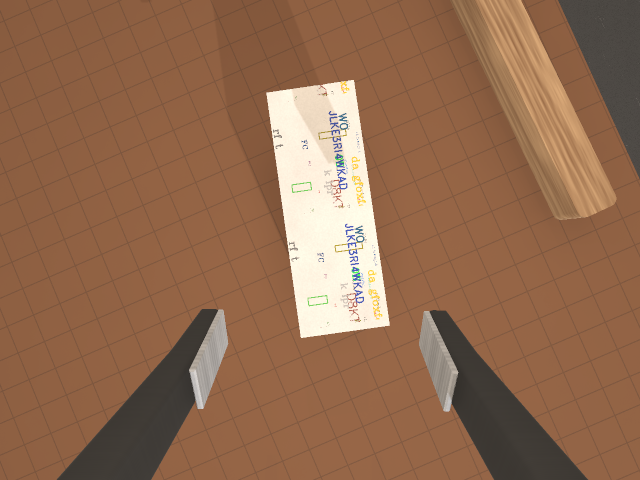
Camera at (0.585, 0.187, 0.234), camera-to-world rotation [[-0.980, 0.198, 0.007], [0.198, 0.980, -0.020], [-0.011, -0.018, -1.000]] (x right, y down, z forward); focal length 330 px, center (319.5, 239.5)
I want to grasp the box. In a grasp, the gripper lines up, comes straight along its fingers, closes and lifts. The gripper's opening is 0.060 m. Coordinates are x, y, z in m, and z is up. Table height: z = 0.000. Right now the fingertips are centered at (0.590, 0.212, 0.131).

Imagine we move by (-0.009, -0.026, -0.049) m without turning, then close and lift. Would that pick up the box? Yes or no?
Yes

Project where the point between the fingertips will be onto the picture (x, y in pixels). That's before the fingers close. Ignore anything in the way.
(331, 240)

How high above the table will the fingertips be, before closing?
0.083 m

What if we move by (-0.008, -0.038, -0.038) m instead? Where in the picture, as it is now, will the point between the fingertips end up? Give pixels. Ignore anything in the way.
(324, 213)

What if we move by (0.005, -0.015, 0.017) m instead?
(291, 288)

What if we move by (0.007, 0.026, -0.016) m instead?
(319, 392)

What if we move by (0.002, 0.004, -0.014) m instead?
(319, 329)
